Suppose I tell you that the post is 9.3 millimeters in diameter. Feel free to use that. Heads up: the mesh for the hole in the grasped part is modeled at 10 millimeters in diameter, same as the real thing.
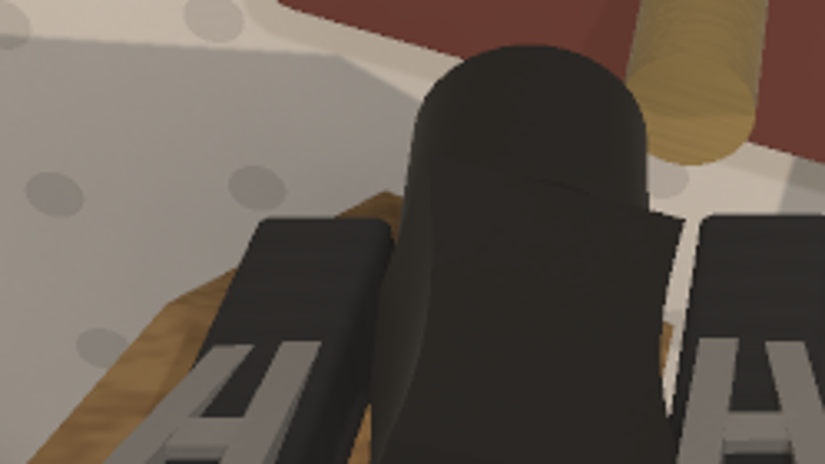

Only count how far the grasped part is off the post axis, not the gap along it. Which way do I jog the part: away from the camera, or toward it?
toward
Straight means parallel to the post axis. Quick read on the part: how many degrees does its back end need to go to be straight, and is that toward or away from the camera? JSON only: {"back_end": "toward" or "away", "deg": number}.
{"back_end": "away", "deg": 3.1}
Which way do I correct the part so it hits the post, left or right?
right
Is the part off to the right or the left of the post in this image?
The left
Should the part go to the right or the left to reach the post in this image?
The right
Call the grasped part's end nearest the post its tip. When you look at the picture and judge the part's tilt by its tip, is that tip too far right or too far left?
The tip is too far left.
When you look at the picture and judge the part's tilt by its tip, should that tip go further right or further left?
The tip should go further right.
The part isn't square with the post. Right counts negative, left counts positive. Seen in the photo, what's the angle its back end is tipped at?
-6.2°
